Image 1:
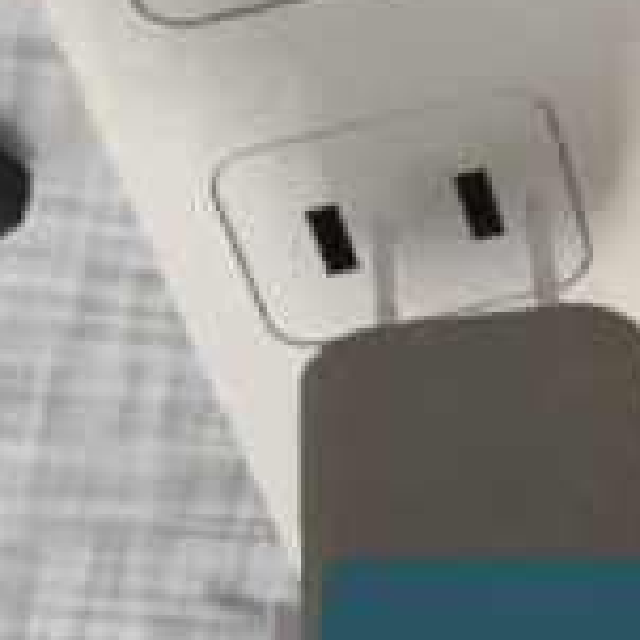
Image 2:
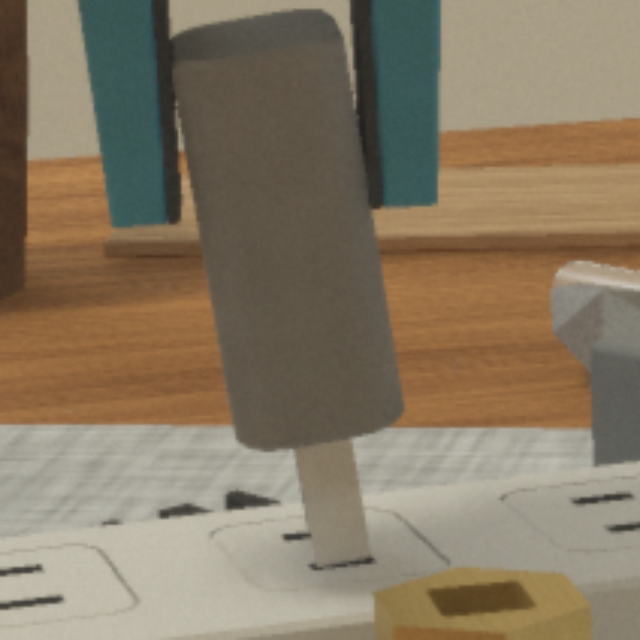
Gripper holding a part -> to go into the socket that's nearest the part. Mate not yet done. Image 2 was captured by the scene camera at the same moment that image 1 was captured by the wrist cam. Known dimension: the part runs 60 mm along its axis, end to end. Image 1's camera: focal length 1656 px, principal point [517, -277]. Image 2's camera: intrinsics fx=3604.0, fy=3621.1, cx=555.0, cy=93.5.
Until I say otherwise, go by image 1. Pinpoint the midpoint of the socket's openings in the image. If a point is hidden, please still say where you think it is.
[406, 222]

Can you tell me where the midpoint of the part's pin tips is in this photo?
[458, 222]

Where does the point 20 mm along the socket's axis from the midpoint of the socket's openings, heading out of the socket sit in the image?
[414, 416]

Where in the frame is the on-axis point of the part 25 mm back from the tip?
[489, 504]

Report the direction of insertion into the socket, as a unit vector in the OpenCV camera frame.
[-0.09, -0.44, 0.89]

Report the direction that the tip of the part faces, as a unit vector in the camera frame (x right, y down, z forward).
[-0.12, -0.55, 0.83]

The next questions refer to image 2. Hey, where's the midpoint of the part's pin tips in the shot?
[339, 544]

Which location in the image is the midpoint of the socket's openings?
[327, 548]

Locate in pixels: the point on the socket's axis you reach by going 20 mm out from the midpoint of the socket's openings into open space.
[320, 380]

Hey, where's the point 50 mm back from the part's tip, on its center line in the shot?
[267, 121]

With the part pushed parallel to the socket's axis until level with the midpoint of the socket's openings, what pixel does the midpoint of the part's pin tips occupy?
[339, 558]

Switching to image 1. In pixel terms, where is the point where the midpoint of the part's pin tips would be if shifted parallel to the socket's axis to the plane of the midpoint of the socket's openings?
[457, 208]

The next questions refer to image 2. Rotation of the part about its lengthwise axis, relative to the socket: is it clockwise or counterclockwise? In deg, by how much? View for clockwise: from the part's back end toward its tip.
clockwise, 10 deg

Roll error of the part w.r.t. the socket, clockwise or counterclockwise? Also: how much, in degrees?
clockwise, 10 deg

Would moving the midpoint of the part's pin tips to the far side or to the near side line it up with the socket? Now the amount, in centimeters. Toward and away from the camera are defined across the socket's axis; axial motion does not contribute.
far side, 0.43 cm

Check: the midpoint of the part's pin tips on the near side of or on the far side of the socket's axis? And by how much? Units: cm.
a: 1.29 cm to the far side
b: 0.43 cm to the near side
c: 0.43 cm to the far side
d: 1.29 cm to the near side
b

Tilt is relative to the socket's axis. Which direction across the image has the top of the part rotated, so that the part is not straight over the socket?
Left

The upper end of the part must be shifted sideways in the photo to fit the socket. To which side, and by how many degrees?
Right, 7°

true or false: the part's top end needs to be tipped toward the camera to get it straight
false

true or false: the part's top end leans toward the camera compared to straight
true
